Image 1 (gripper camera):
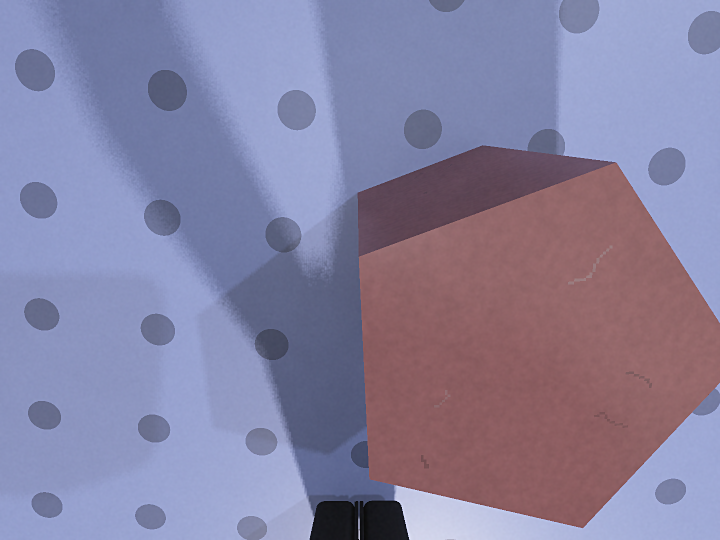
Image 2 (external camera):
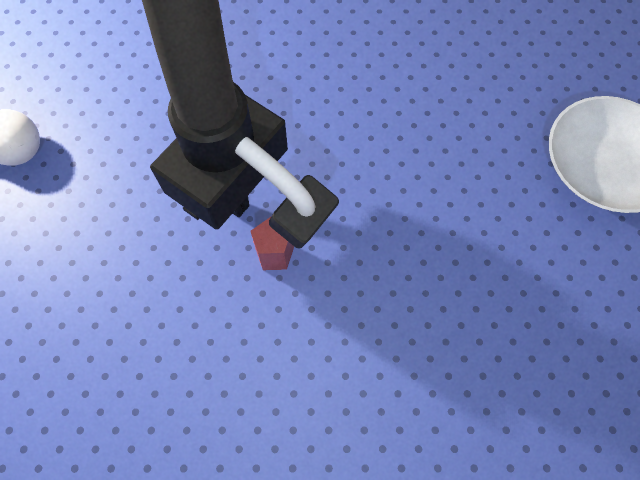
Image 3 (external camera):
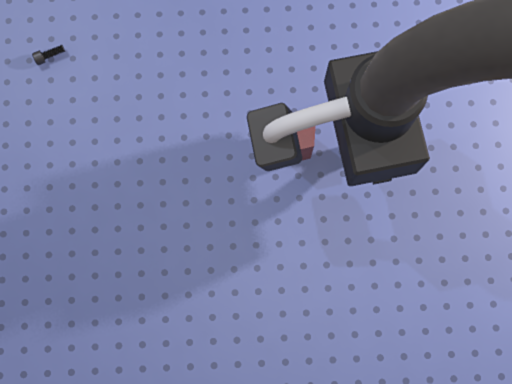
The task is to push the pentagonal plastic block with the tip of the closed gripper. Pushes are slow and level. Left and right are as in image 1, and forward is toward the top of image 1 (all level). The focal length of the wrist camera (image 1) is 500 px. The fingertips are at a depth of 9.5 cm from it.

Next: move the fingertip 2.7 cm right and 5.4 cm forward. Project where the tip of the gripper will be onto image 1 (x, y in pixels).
(526, 258)

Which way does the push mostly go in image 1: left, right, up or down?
up

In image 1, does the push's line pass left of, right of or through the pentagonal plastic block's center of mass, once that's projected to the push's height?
Right of it

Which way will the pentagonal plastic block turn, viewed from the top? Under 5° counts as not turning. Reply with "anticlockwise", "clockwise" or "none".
anticlockwise

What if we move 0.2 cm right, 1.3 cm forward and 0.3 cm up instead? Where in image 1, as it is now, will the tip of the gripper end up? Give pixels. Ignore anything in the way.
(368, 487)

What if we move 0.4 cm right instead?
(381, 533)
